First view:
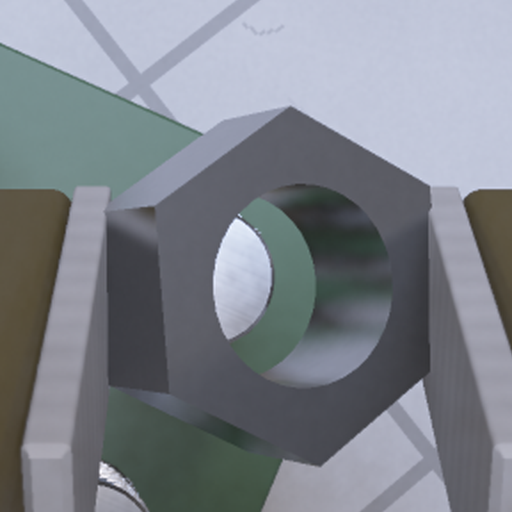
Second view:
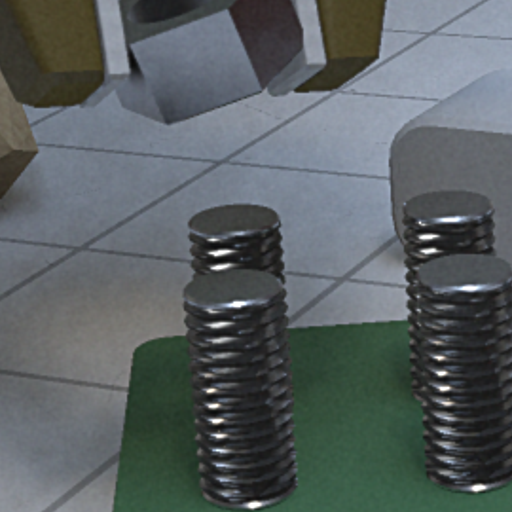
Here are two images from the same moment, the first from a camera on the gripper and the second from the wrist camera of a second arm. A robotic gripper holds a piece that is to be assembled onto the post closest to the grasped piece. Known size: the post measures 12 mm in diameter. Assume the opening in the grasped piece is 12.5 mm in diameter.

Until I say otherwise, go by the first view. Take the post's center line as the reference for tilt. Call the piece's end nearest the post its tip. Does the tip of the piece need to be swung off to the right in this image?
Yes.
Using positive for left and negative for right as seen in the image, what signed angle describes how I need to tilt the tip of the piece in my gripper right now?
-19°
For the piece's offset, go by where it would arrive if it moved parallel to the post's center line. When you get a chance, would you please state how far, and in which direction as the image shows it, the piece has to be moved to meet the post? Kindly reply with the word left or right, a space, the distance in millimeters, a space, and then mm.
right 0.7 mm
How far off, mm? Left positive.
0.7 mm
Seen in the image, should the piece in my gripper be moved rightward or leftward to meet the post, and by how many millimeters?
Rightward, 0.7 mm
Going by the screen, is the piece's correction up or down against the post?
The correction is up on the screen.
